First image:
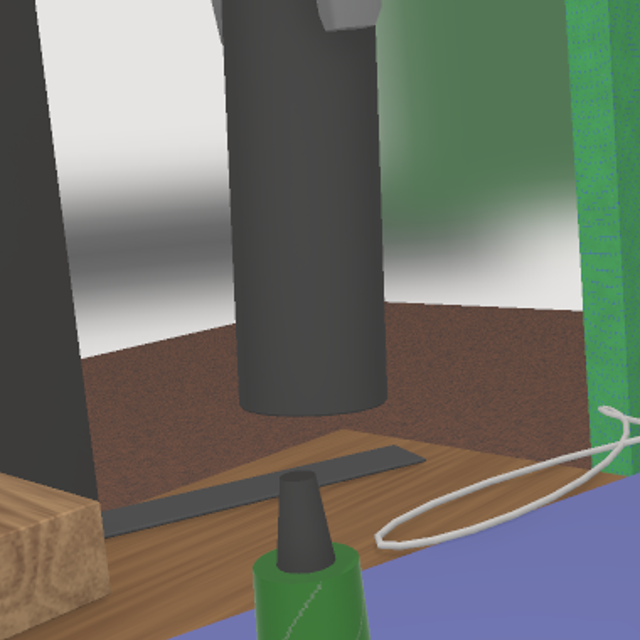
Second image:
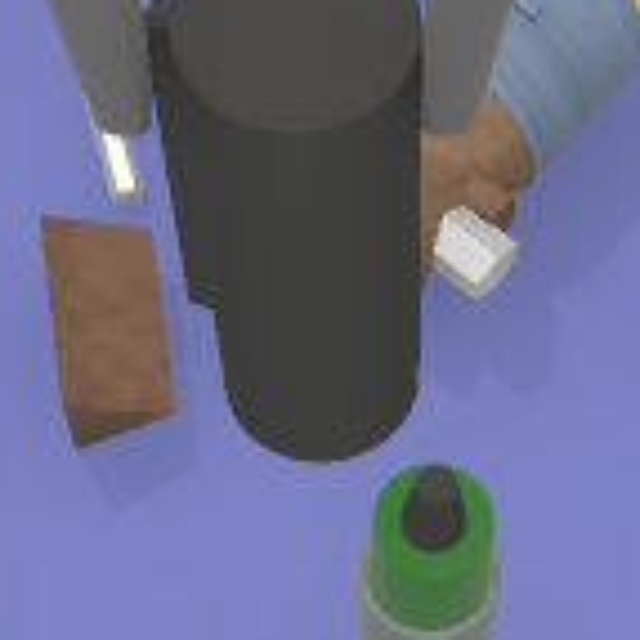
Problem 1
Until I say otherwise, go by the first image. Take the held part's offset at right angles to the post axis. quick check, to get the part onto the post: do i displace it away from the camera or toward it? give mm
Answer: toward the camera, 14 mm
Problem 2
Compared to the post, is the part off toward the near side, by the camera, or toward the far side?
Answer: Toward the far side, 14 mm.
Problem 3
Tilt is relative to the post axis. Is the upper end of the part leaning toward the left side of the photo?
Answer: No
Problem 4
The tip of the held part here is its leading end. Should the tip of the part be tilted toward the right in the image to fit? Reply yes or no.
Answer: yes
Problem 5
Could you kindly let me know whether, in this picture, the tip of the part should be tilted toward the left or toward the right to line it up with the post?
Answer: The tip should be tilted toward the right.
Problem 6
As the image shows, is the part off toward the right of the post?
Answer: Yes
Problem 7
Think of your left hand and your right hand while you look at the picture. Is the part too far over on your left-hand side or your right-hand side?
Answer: It's too far over on the right-hand side.
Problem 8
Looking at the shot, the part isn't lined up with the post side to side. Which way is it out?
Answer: Right
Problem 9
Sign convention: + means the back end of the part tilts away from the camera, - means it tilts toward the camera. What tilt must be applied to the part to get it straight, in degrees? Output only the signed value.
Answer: -3
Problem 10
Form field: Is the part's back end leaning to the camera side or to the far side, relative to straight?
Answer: The back end leans 3° to the far side.
